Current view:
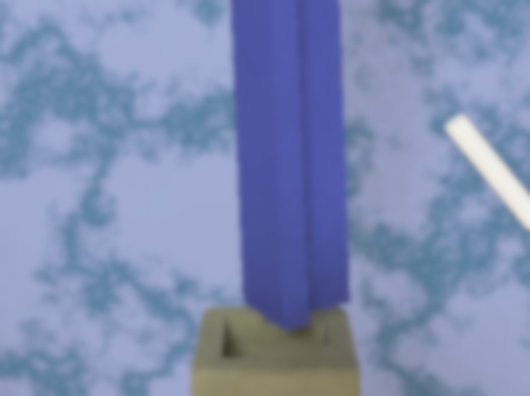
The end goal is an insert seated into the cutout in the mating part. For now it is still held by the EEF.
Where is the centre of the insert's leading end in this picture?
(302, 306)
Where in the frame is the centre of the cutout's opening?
(275, 335)
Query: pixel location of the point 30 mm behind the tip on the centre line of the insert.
(293, 64)
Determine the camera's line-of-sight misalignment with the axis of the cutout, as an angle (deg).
67 degrees
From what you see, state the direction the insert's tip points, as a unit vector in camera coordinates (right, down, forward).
[0.04, 1.00, 0.06]
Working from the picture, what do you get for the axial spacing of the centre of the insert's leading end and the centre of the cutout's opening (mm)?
2.3 mm
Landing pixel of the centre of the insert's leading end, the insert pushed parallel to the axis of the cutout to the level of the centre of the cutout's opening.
(302, 324)
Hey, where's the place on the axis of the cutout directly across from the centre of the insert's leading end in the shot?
(275, 317)
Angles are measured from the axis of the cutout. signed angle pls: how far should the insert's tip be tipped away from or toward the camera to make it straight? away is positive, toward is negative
+2°
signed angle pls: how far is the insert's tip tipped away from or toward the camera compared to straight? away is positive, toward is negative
-2°
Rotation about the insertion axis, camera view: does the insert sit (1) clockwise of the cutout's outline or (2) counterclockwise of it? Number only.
2
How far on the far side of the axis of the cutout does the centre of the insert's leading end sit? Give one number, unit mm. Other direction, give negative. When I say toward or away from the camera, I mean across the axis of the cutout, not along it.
+3.4
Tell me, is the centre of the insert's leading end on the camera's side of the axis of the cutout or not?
no
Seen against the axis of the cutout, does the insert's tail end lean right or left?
left
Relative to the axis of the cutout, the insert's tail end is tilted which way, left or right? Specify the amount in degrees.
left, 2 degrees
